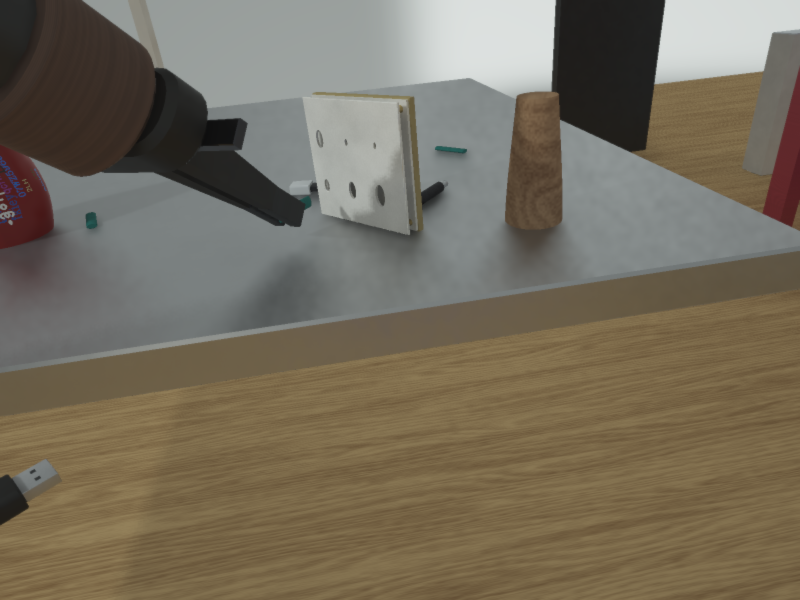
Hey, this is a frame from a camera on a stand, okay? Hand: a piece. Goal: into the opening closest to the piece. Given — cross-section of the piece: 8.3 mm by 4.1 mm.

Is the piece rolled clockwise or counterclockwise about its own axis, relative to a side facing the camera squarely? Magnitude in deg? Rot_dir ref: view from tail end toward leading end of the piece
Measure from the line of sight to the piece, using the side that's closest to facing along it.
Hard to tell from this view: probably between 41 degrees clockwise and 7 degrees clockwise. A closer look or another angle would help.
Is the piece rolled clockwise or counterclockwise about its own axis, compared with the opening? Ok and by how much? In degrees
Hard to tell from this view: probably between 13 degrees clockwise and 22 degrees counterclockwise. I'd look again from closer, or from another side.
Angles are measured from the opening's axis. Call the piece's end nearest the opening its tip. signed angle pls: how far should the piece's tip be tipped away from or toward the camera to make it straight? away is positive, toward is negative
-15°
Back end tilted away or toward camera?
toward
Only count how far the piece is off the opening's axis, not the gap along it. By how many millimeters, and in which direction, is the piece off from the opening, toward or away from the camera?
2 mm toward the camera
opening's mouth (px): (326, 185)
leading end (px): (309, 201)
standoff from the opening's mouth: 23 mm
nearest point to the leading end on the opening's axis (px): (304, 194)
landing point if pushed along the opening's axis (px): (331, 192)
